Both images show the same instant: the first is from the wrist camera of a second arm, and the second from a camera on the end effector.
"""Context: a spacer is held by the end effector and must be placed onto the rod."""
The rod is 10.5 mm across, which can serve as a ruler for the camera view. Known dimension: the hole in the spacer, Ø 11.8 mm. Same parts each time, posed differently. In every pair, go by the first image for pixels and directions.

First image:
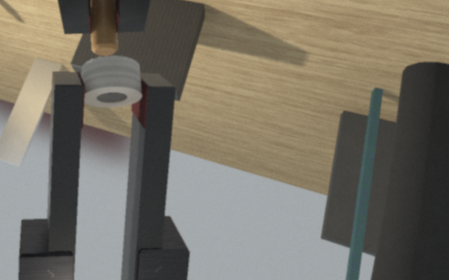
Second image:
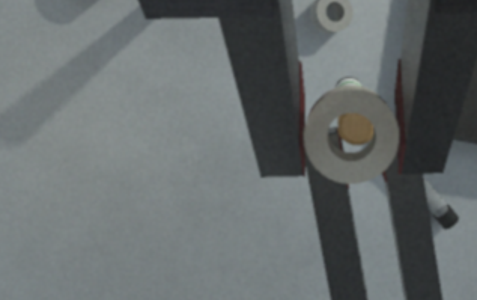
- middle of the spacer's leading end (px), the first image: (110, 67)
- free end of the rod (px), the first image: (104, 51)
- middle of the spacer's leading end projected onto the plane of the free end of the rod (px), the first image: (109, 51)

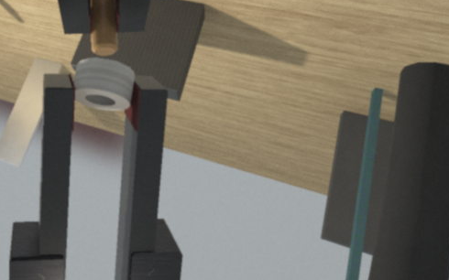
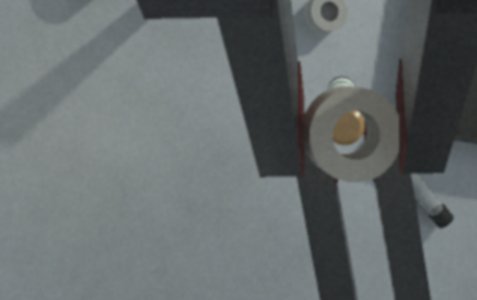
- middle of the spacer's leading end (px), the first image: (106, 70)
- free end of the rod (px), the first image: (104, 51)
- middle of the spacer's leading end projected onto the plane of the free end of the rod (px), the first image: (105, 51)
